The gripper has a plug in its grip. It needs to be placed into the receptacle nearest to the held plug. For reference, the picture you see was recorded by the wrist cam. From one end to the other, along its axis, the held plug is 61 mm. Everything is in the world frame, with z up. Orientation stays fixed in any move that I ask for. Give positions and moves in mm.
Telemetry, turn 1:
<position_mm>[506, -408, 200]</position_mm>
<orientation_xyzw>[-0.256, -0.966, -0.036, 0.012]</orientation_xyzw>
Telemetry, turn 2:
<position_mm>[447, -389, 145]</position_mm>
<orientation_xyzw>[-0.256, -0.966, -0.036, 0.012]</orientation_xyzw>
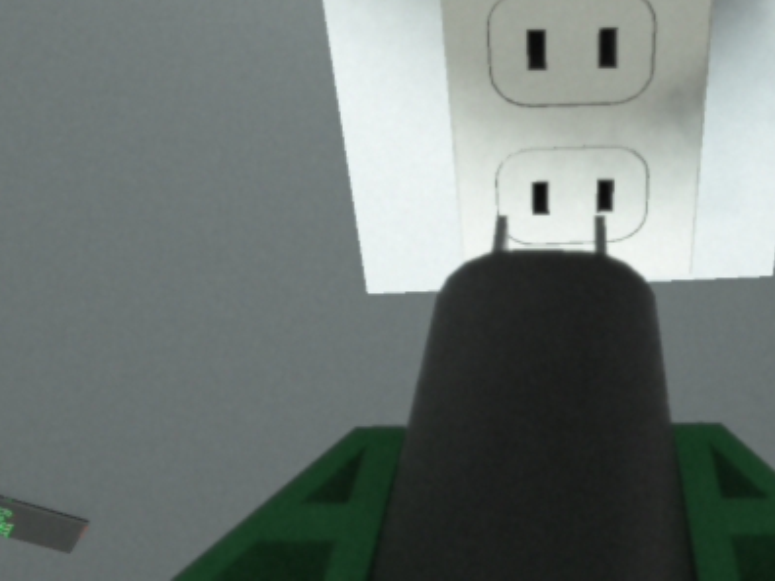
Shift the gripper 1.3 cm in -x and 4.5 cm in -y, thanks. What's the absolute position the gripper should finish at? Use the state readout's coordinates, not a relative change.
[434, -434, 145]

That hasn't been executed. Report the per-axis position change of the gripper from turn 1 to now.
[-59, 19, -55]

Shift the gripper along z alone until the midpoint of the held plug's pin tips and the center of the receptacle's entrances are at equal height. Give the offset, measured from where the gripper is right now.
[0, 0, -43]

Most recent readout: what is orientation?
[-0.256, -0.966, -0.036, 0.012]
